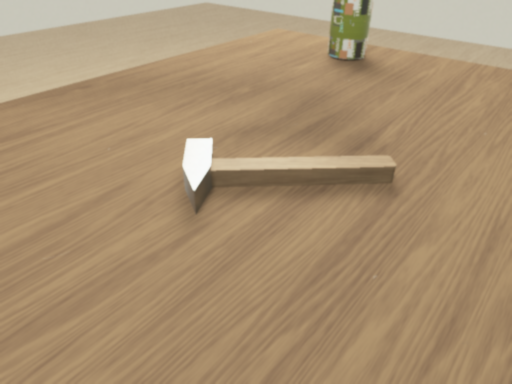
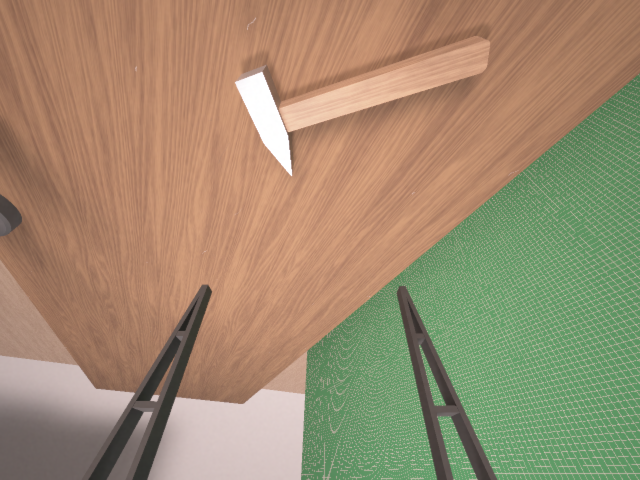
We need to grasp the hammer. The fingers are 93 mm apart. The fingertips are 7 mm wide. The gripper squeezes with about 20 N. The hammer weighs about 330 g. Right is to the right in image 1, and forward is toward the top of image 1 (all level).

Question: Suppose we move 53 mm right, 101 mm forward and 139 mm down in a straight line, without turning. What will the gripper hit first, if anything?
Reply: Nothing
